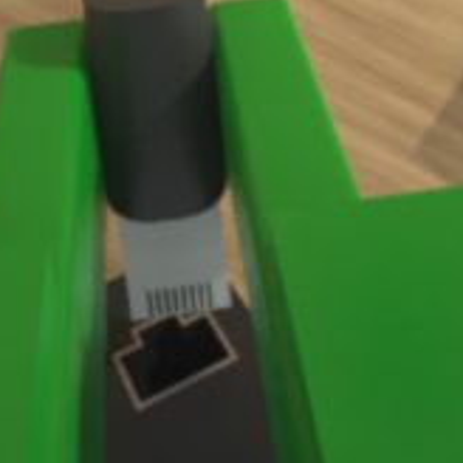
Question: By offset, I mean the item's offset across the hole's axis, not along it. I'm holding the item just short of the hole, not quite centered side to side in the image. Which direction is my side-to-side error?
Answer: Rightward.
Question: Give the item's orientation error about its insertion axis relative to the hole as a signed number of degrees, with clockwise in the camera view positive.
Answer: 21°
